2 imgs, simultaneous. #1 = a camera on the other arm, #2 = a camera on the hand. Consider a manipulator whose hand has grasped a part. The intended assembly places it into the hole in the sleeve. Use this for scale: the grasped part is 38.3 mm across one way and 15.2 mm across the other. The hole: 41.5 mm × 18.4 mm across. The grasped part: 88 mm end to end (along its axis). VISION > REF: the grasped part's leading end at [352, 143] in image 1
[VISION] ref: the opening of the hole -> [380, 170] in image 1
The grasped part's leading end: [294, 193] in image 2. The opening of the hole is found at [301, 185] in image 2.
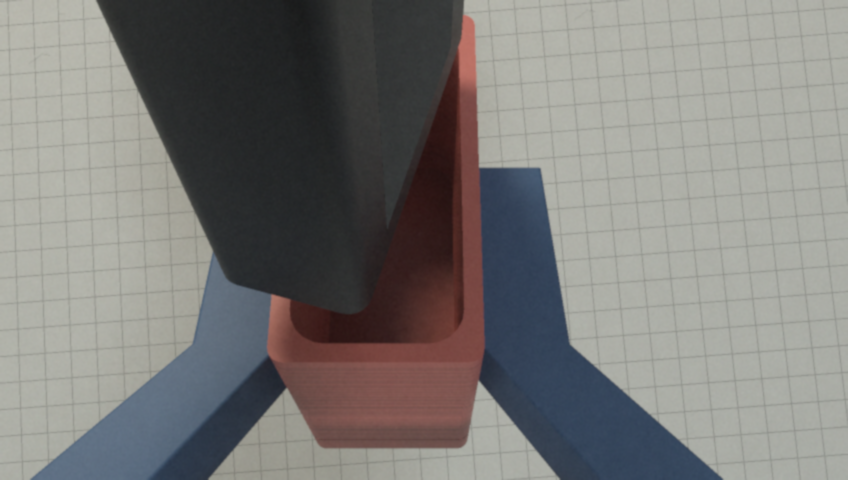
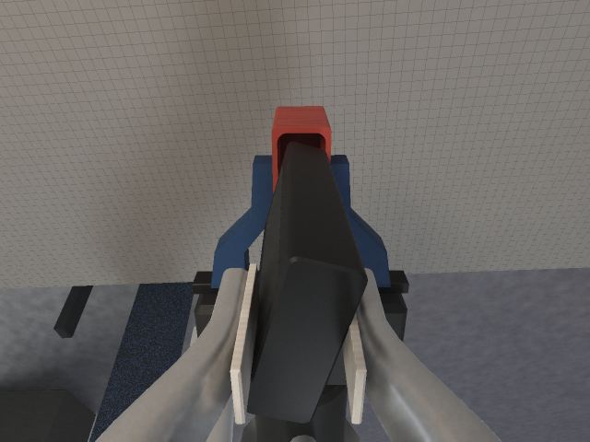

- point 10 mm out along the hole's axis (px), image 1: [375, 120]
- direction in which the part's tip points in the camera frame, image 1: [-0.01, 0.47, 0.88]
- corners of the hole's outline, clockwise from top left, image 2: [276, 133], [326, 132], [323, 231], [279, 231]
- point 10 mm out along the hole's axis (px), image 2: [301, 194]
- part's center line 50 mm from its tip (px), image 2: [297, 255]
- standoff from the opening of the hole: 6.6 mm
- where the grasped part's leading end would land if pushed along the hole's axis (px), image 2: [294, 186]
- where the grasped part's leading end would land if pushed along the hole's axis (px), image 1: [356, 175]

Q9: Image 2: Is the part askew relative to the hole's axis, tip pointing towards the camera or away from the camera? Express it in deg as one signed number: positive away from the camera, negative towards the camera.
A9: 2

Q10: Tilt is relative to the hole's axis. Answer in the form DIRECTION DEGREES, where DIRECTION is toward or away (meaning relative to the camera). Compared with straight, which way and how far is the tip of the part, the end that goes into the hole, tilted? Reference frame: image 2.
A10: away 2

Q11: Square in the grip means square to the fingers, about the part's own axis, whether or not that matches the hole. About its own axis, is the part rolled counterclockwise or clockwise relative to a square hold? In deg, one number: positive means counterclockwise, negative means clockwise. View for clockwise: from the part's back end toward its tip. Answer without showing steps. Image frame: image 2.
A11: -16

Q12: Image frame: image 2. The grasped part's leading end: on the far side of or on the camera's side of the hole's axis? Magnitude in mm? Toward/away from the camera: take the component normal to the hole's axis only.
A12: far side, 0.6 mm

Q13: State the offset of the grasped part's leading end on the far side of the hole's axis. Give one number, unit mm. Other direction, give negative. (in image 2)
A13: 0.6

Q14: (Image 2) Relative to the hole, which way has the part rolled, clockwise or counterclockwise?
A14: clockwise

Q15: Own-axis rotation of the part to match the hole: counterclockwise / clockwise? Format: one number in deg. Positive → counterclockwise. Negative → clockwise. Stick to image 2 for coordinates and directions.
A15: 16

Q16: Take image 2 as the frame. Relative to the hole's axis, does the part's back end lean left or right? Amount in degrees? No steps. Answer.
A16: right, 1 degree

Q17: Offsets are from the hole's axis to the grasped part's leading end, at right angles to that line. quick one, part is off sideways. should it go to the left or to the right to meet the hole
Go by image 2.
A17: to the right

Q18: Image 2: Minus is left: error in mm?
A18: -2.7 mm

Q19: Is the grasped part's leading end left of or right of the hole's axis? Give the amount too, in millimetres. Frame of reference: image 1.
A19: left, 2.8 mm
